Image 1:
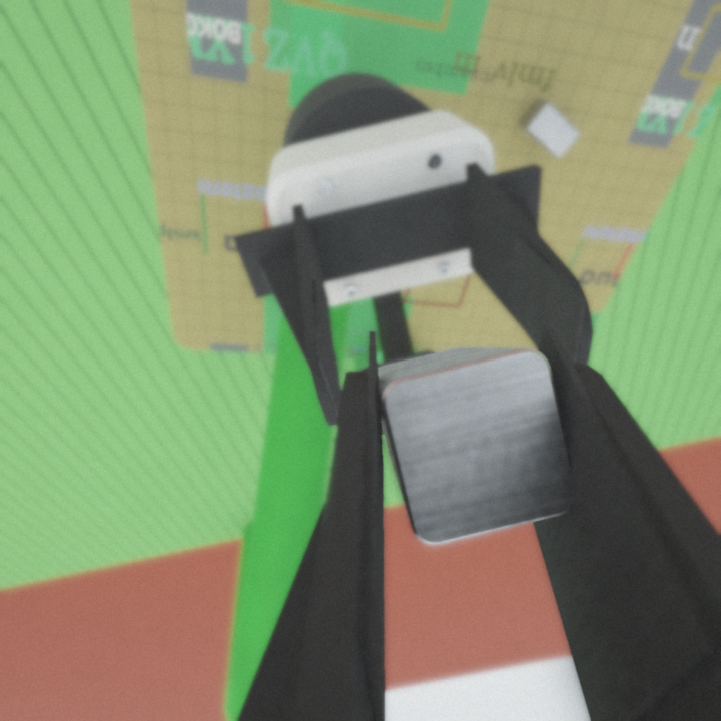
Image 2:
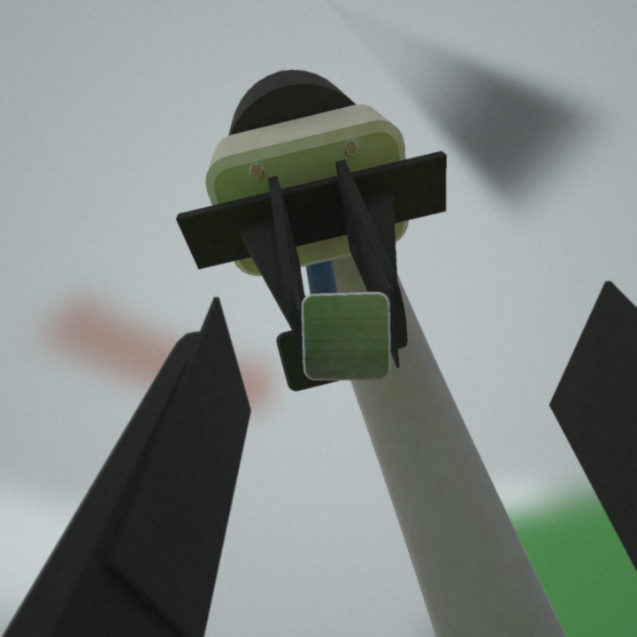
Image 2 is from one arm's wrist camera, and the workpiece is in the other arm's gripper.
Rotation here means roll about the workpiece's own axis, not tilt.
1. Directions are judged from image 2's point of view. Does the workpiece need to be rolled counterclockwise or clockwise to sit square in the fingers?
Counterclockwise
